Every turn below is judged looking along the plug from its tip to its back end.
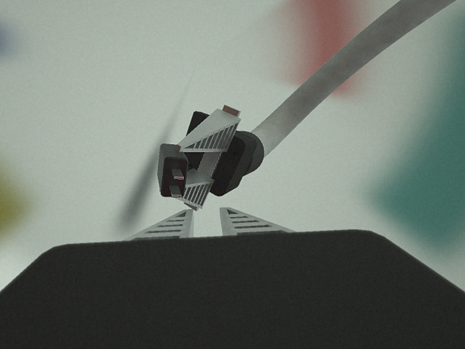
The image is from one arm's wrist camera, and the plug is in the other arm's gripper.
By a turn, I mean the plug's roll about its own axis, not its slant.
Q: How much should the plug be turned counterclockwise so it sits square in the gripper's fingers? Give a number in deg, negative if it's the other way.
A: -13
